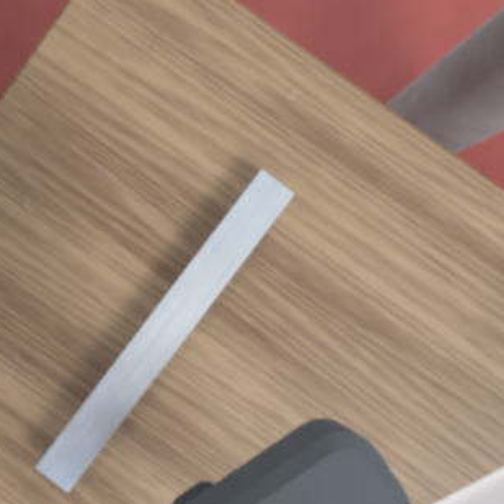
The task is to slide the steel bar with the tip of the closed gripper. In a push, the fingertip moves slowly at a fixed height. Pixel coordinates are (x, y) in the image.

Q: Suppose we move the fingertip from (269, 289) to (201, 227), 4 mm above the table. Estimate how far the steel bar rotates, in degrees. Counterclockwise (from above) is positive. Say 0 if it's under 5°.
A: 22
